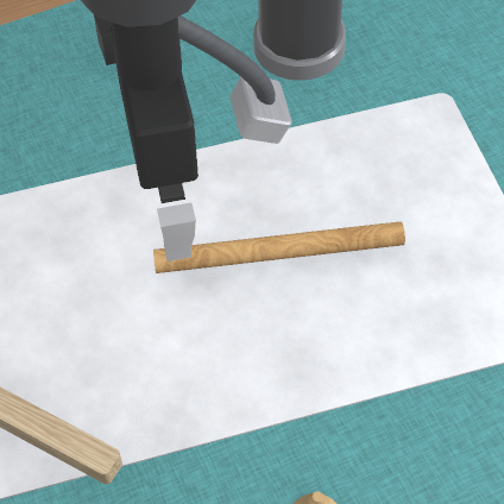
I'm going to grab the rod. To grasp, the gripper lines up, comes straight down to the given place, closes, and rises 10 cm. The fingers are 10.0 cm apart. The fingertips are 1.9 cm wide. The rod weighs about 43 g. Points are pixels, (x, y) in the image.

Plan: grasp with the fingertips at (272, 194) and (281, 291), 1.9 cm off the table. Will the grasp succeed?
No.
